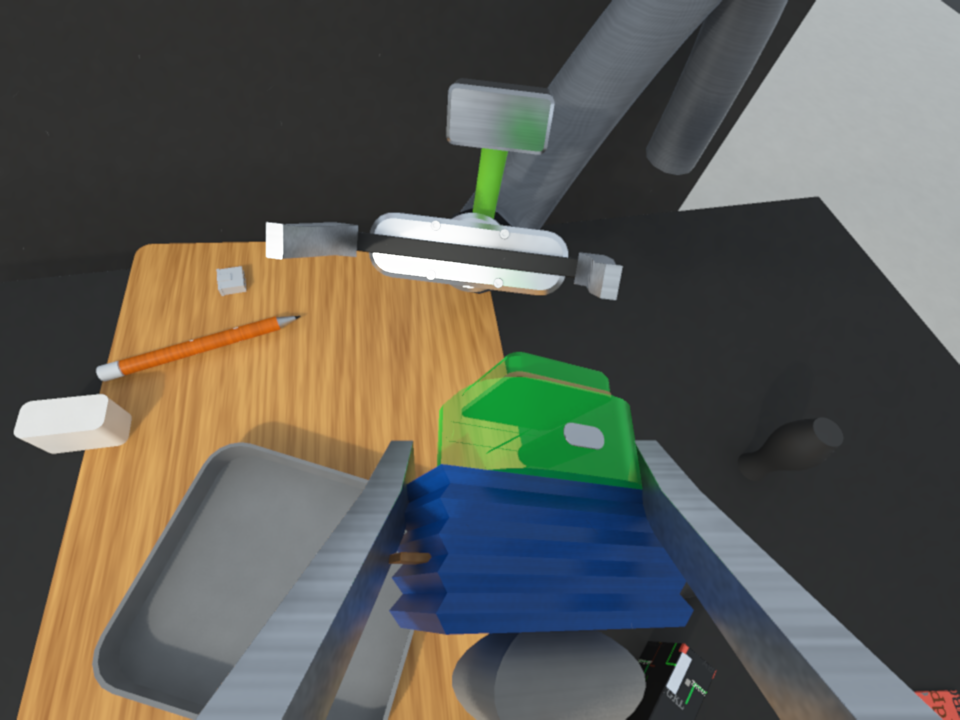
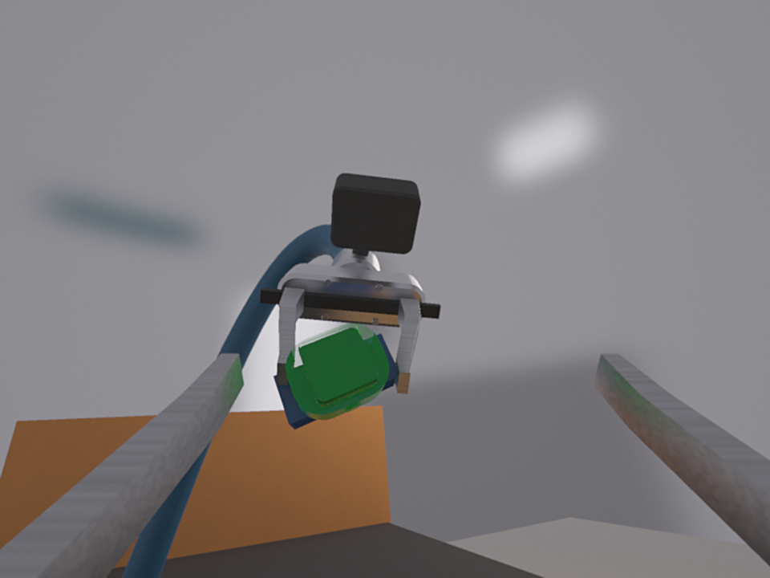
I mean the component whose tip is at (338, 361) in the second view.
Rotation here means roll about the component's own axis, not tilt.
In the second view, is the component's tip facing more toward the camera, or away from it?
Toward
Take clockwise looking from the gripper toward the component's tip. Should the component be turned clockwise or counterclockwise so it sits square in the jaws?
Counterclockwise
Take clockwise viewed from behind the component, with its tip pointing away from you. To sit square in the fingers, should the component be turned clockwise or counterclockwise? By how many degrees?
Counterclockwise, 27.3°
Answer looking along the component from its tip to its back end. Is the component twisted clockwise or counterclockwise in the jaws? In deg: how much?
Counterclockwise, 27.3°
